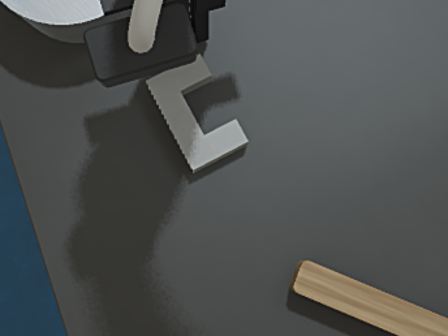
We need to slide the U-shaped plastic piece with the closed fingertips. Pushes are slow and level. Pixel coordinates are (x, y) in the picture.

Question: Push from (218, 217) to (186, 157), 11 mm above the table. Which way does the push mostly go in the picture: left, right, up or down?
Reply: up

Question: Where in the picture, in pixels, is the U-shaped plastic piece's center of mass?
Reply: (192, 115)

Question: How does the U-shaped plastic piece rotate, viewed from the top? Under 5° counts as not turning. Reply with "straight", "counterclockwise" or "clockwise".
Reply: clockwise
